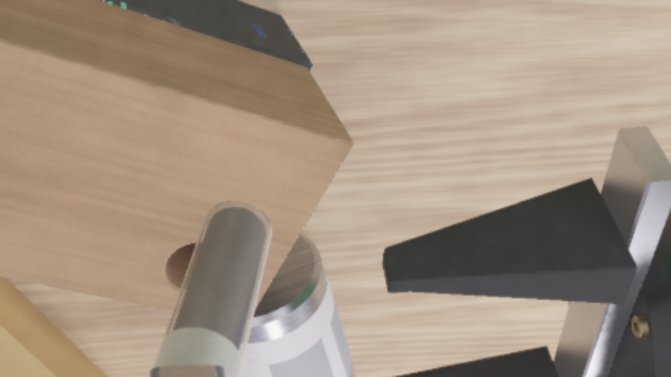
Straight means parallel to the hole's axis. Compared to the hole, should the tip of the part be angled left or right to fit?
Left.
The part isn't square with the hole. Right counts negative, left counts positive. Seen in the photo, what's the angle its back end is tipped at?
21°
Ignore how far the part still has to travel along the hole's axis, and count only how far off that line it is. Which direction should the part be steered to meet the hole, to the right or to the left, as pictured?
It should be steered to the left.
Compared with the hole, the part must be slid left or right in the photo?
Left
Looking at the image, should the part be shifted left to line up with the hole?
Yes
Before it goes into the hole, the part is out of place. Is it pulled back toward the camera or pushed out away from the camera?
Pulled back
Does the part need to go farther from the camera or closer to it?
Farther from the camera, by 26 mm.
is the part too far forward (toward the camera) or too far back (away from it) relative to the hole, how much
too far forward, 26 mm
